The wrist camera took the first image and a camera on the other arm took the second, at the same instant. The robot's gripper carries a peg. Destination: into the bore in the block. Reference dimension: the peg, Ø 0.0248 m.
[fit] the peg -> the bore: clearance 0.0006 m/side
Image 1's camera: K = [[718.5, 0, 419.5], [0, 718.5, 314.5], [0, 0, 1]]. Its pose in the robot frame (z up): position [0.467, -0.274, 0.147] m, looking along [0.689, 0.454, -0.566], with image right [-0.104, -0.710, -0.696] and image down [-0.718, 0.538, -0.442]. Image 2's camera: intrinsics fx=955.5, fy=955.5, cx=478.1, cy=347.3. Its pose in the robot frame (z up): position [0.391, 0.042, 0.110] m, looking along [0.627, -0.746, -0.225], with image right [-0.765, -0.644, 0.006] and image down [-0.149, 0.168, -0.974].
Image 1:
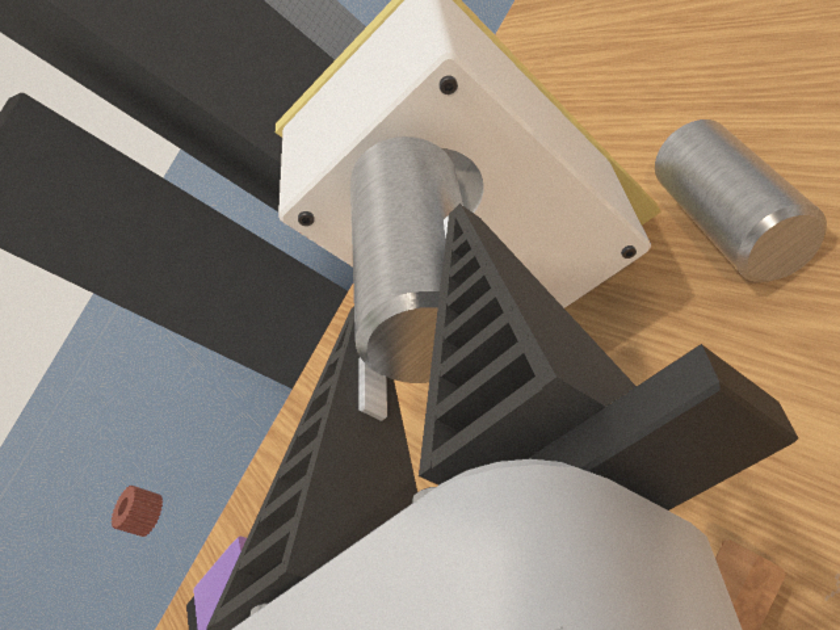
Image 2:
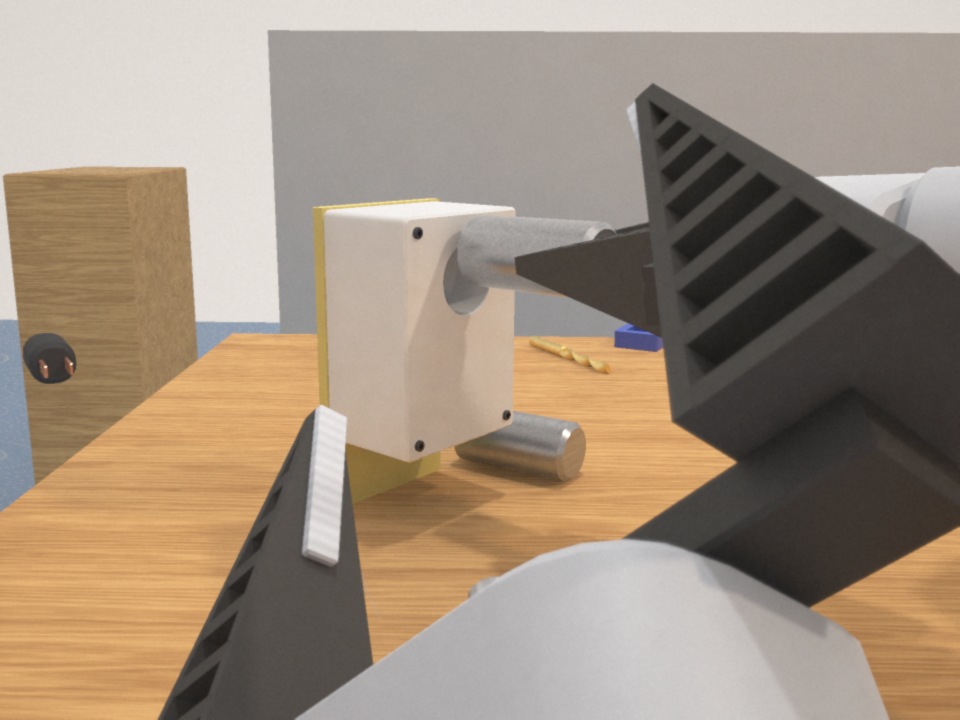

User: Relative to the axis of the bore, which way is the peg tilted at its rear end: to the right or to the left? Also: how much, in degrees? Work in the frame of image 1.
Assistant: Left, 1°
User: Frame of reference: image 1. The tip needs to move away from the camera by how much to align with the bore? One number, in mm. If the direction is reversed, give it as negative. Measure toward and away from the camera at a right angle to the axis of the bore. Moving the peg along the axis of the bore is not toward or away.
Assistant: 8.6
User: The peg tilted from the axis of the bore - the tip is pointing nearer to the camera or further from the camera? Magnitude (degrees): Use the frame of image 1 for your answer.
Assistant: 0°
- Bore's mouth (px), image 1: (431, 193)
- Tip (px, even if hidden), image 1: (403, 178)
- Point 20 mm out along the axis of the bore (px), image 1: (441, 246)
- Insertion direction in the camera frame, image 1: [-0.10, -0.72, 0.69]
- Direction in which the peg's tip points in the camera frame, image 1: [-0.09, -0.71, 0.69]
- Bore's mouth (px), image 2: (467, 279)
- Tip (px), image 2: (476, 250)
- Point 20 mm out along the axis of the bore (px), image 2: (512, 285)
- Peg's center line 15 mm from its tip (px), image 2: (510, 253)
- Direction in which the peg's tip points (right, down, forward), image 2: [-0.76, -0.13, 0.64]
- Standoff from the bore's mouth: 3.9 mm
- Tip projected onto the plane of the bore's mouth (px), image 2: (468, 249)
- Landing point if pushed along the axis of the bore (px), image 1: (401, 168)
